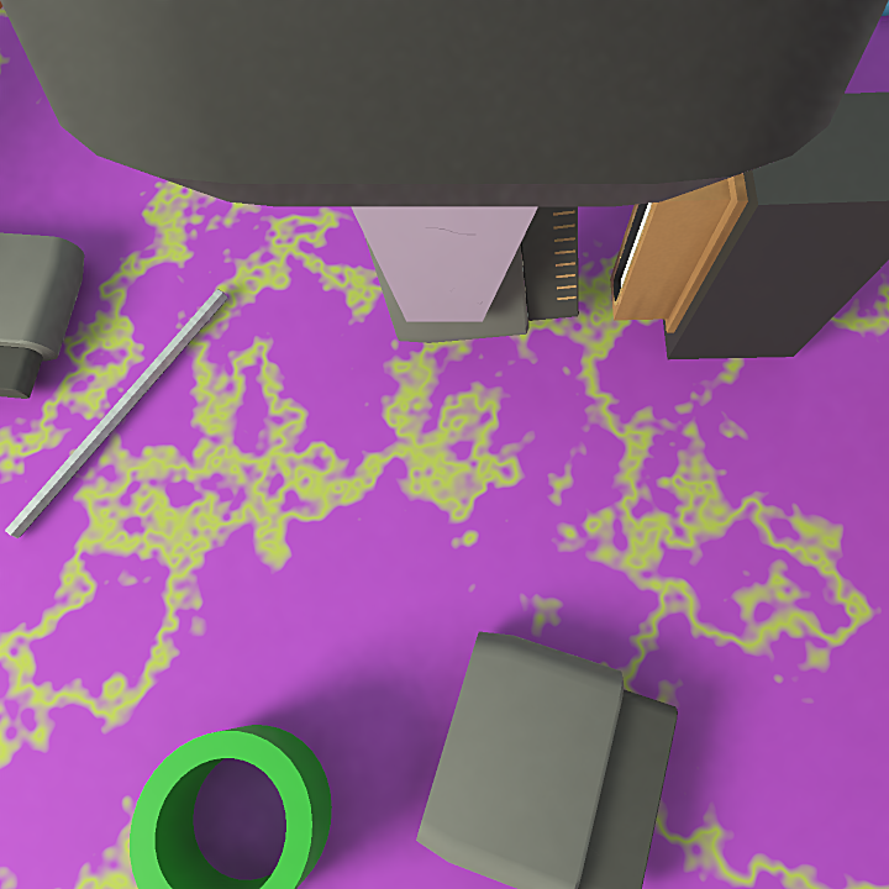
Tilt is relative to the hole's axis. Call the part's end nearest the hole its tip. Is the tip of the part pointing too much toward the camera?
Yes
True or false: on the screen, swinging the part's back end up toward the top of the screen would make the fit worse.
False
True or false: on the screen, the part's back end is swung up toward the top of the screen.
False
